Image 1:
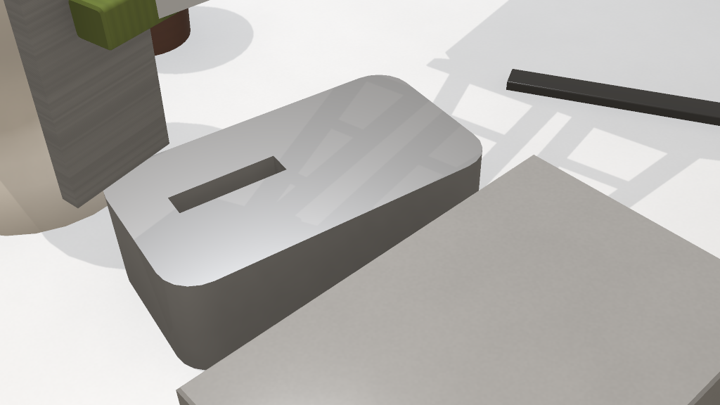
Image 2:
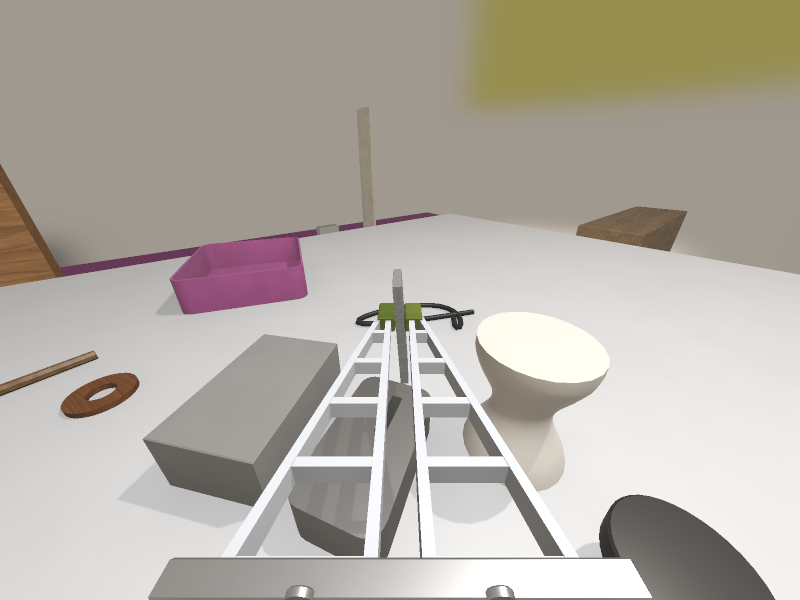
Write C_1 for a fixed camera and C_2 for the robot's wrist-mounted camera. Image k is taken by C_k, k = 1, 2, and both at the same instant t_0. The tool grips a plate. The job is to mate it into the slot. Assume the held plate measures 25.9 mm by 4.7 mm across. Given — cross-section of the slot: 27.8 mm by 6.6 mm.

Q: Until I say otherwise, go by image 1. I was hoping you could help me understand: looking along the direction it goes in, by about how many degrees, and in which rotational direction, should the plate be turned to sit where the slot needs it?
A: 20.9° clockwise
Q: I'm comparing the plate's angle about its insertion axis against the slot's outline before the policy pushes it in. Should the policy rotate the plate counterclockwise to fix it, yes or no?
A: No.
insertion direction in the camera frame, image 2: [0.00, 0.89, 0.45]
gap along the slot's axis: 14.2 mm
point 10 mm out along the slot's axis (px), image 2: [388, 401]
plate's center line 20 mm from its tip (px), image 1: [100, 95]
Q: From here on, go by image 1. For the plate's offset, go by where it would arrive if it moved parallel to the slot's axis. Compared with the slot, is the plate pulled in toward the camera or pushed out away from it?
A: Pulled in
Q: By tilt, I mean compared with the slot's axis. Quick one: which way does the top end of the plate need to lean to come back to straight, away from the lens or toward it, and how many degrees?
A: Away from the lens, 3.7°
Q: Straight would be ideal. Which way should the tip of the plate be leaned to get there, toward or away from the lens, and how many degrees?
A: Toward the lens, 3.7°
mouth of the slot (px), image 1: [228, 183]
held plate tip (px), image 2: [404, 369]
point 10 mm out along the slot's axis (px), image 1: [222, 149]
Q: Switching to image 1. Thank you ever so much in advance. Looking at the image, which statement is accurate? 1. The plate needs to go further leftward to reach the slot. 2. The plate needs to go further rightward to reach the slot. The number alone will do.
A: 2
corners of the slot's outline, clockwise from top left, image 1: [167, 197], [273, 155], [286, 169], [179, 213]
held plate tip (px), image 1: [118, 170]
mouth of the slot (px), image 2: [389, 413]
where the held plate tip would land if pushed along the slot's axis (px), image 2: [404, 386]
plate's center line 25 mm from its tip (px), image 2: [401, 335]
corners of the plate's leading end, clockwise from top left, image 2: [400, 356], [407, 356], [408, 383], [400, 383]
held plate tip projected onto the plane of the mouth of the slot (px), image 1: [131, 220]
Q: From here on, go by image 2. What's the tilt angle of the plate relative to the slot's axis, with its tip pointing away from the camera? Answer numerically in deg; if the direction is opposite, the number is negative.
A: -1.0
